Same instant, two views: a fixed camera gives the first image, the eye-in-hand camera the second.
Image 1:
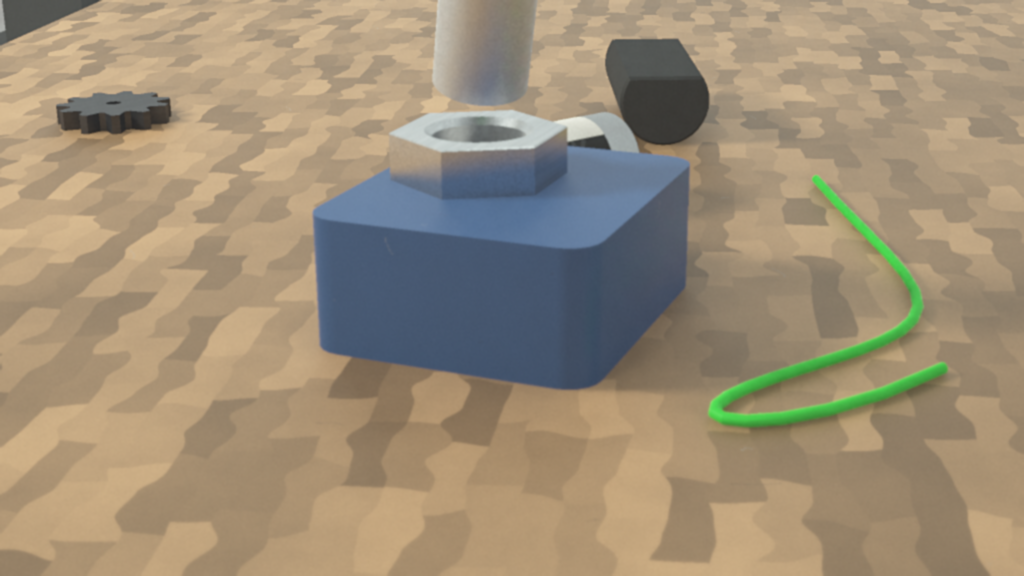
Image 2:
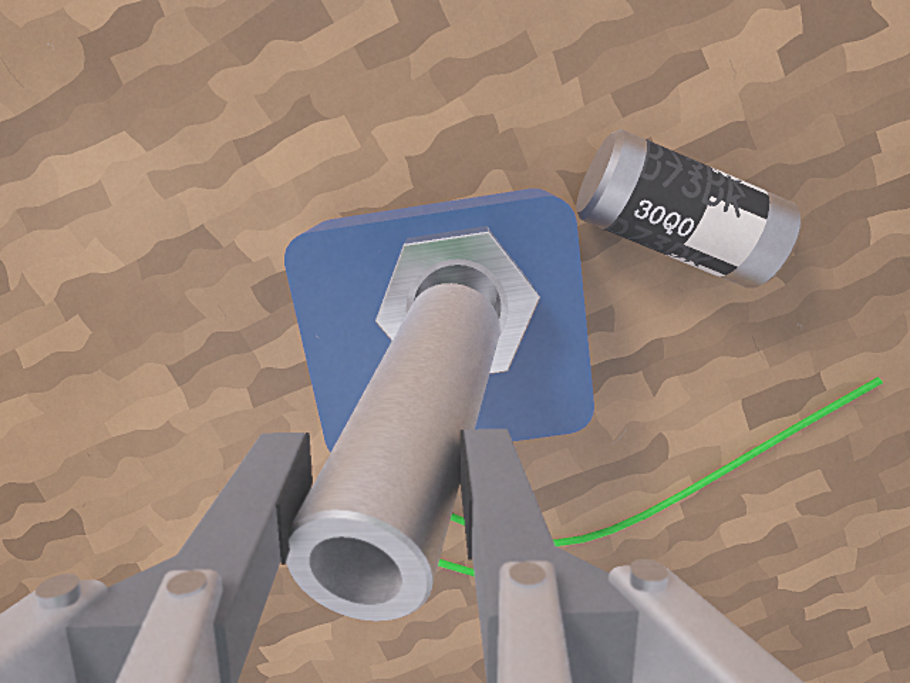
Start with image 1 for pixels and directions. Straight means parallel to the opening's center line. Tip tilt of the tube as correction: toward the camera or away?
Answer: As correction, the tip should be tilted 16° toward the camera.
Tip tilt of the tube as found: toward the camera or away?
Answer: As found, the tip is tilted 16° away from the camera.
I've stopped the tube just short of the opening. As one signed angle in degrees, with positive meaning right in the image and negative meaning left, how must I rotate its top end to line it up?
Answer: -5°
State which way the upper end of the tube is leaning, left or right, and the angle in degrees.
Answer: Right, 5 degrees
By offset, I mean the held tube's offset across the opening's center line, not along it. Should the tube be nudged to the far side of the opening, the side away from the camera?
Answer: Yes
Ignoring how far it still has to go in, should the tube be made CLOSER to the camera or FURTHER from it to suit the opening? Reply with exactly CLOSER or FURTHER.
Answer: FURTHER
